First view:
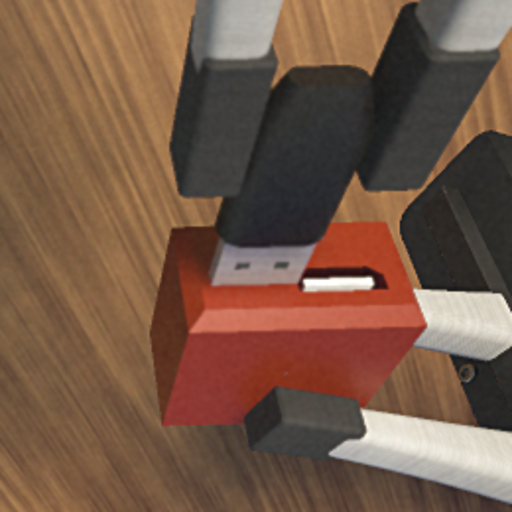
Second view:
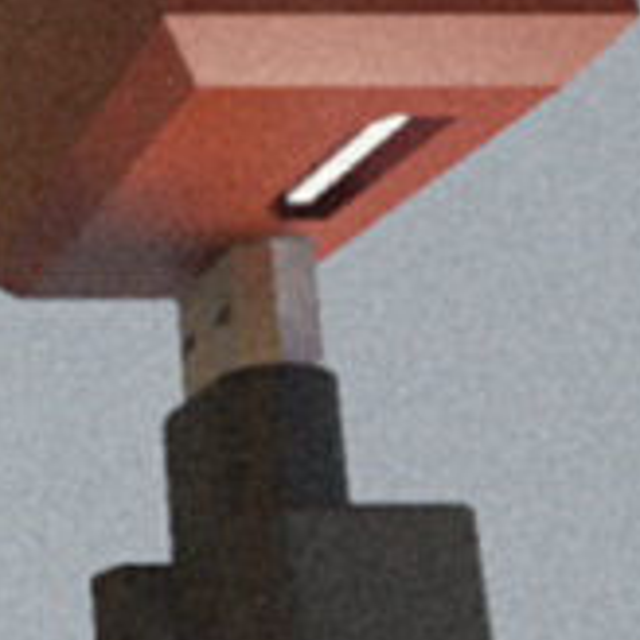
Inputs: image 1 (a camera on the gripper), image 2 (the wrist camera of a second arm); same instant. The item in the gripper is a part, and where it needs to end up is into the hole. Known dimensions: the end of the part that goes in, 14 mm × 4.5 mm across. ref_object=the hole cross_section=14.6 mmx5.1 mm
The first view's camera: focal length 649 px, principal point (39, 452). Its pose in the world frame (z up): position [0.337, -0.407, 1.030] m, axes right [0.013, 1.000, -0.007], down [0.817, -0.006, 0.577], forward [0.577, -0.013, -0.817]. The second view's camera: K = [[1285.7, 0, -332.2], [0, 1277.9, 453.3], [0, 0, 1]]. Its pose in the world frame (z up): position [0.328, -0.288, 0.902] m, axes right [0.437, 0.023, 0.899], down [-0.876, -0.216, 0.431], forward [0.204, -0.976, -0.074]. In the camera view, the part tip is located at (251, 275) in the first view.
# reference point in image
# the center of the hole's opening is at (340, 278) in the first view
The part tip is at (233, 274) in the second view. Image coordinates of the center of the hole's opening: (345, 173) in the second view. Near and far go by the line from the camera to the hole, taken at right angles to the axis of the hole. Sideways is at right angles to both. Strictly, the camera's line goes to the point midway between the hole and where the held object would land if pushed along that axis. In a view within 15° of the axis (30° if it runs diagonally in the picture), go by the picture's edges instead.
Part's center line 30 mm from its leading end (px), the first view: (321, 96)
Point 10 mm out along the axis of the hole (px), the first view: (366, 231)
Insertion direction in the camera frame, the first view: [0.01, 0.48, 0.88]
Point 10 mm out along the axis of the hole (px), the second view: (364, 332)
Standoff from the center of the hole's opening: 1 mm
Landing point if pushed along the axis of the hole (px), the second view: (232, 262)
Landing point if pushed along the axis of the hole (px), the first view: (249, 279)

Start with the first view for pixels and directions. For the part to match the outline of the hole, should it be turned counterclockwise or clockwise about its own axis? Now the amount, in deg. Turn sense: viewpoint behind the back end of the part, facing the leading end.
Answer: Clockwise, 1°

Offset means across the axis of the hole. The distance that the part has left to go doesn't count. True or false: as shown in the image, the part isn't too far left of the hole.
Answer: False

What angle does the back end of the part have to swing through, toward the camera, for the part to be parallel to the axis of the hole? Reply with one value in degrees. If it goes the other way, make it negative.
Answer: 2
